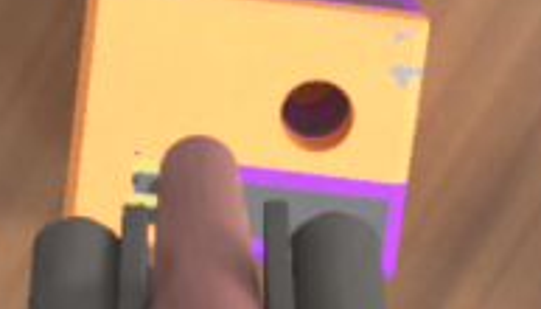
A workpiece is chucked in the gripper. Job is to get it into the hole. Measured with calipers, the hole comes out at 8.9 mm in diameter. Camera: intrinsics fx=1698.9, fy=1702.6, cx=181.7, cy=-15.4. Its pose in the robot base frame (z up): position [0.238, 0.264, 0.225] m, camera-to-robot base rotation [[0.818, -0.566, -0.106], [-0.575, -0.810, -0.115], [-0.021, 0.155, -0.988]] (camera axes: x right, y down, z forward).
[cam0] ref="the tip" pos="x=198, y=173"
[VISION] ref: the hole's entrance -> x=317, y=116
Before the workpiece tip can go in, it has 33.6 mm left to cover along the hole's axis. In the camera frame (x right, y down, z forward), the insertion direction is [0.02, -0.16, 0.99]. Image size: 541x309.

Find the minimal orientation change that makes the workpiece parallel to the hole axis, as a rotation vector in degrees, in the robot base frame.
[3, -3, 0]

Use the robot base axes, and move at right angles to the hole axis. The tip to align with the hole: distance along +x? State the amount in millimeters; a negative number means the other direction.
10

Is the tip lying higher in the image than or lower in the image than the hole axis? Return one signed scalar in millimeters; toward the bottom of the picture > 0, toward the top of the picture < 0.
-2

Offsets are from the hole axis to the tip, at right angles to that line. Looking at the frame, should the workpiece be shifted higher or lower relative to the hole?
Lower

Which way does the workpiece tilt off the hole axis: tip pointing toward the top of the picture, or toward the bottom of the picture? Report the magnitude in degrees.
Down, 4 degrees

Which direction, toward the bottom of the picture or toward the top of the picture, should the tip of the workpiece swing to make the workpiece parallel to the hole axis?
Up

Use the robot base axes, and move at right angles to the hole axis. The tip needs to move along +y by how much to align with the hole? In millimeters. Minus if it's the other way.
-10

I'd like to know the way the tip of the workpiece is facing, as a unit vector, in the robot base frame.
[-0.06, -0.04, -1.00]

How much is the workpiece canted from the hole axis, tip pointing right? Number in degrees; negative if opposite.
-1

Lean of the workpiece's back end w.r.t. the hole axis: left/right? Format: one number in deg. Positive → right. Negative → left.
1
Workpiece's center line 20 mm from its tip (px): x=201, y=218
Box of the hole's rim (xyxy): [279, 79, 354, 152]
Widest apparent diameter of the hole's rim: 75 px
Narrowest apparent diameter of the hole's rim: 73 px
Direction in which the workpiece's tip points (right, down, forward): [0.00, -0.09, 1.00]
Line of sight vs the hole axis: 14 degrees
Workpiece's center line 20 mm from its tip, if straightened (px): x=196, y=233
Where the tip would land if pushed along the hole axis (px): x=201, y=97
